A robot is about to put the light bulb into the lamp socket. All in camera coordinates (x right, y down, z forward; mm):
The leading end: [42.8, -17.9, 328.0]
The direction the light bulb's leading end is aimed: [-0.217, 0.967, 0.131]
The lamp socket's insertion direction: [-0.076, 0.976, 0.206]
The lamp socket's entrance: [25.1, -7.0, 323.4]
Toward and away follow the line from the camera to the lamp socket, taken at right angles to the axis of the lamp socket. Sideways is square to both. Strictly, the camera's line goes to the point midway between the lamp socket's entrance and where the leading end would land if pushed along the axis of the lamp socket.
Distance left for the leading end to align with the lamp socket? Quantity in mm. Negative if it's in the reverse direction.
16

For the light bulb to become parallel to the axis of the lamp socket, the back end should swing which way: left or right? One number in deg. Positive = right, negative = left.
-8

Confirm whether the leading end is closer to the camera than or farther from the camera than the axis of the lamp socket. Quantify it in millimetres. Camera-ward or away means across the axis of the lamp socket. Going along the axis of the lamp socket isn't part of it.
9 mm farther

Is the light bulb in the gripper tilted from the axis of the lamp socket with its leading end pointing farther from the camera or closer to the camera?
Closer
